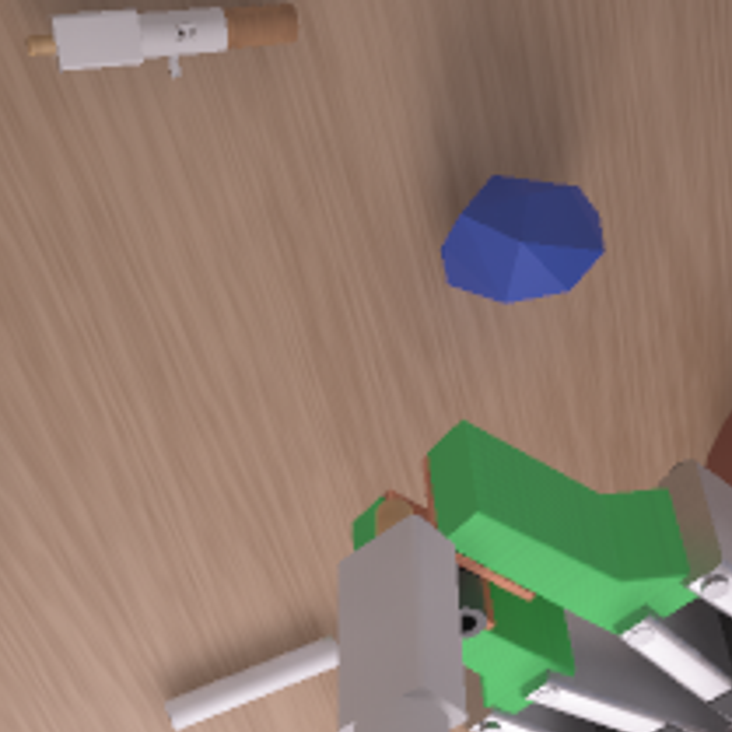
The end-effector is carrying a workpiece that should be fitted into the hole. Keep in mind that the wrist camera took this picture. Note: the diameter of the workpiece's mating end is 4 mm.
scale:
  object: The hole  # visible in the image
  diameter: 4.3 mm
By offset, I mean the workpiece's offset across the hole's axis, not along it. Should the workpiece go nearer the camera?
No
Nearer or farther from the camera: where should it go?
farther
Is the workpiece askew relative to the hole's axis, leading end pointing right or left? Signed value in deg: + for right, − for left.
2
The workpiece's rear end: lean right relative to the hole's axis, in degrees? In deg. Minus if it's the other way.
-2
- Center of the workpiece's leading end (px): [394, 511]
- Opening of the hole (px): [463, 624]
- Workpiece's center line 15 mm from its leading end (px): [398, 619]
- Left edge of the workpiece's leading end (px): [376, 513]
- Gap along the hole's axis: 0.0245 m
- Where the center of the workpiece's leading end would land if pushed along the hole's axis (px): [383, 361]
